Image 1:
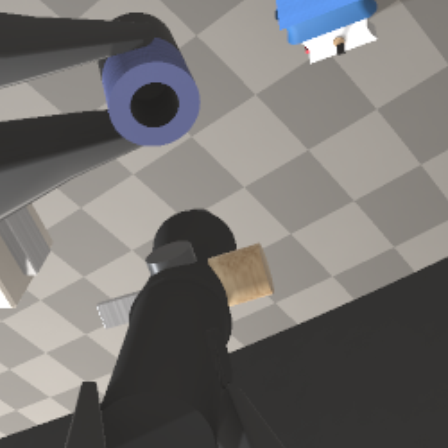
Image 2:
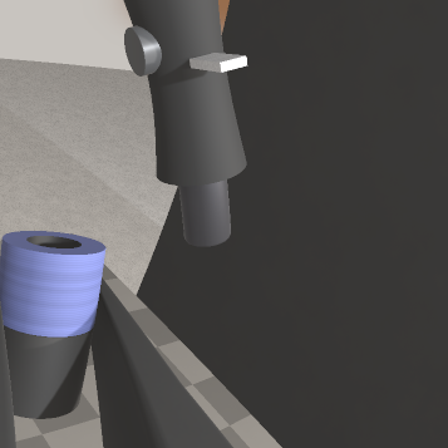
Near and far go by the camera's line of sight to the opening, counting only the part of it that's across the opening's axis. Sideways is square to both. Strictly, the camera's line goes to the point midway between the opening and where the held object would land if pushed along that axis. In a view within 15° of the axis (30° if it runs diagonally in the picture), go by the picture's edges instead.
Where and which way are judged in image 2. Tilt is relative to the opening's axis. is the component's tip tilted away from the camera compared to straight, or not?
yes
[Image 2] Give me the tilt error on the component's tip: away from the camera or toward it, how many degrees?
Away from the camera, 15°
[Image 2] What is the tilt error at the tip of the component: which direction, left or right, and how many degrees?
Right, 14°
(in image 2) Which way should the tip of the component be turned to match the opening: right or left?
Left
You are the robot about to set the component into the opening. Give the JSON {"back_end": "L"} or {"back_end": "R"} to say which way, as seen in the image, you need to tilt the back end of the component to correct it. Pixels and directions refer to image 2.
{"back_end": "R"}
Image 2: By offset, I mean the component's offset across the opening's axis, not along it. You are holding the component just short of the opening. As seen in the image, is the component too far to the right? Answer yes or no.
Yes
